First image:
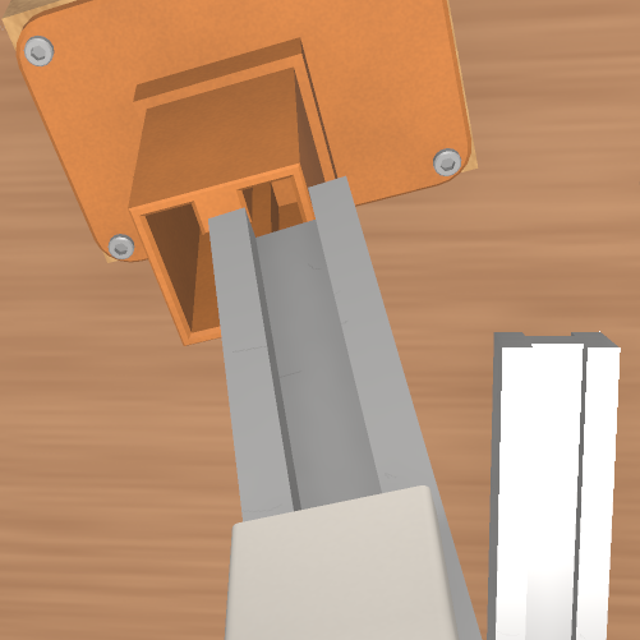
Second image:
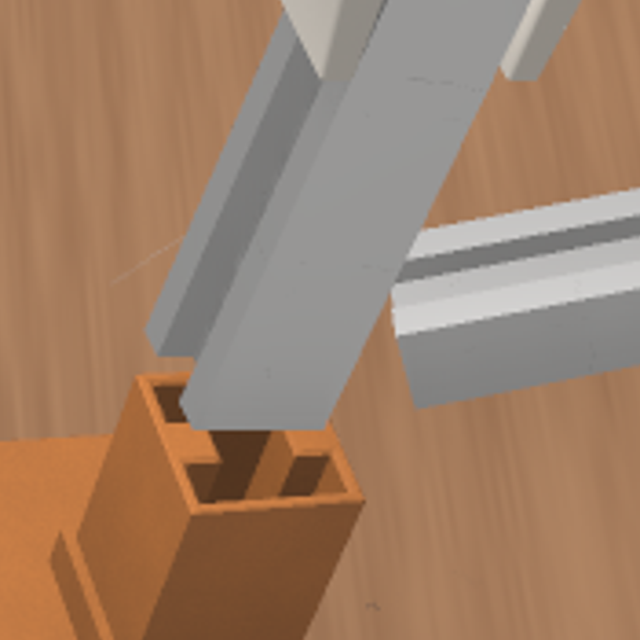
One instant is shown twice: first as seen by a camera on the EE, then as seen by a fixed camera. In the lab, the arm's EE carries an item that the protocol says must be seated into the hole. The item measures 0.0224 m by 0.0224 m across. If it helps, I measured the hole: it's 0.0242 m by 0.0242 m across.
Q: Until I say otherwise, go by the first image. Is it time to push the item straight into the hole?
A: Not yet. Tilt the item's tail end 6° left and 5° towards the camera, pivoting on its leading end. Move the item 9.3 mm left and 2.8 mm away from the camera. Then slide it straight in.
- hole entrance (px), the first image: x=238, y=261
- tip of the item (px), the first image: x=294, y=252
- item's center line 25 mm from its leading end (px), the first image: x=315, y=353
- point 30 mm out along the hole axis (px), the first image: x=234, y=372
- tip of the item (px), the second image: x=233, y=380
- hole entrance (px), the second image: x=251, y=435
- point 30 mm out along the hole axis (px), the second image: x=307, y=298
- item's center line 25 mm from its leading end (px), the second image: x=290, y=257
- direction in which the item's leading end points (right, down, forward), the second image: [-0.44, 0.75, 0.49]
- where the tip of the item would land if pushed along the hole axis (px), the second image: x=230, y=389
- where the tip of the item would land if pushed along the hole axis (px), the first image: x=294, y=246
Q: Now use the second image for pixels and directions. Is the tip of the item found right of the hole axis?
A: no
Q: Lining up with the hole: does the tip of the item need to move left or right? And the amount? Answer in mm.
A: right, 5.6 mm
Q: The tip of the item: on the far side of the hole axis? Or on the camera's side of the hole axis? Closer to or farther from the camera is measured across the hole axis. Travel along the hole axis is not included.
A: far side
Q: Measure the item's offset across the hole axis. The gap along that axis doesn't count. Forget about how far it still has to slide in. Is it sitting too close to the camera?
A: No
